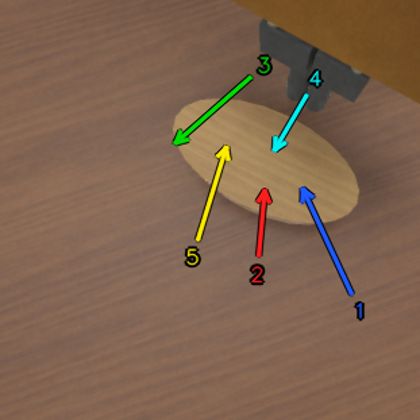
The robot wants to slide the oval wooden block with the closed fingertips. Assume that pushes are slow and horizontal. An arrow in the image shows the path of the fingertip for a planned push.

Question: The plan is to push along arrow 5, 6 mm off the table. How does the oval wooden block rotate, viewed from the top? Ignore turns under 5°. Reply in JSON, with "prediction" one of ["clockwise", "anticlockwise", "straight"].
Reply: {"prediction": "clockwise"}
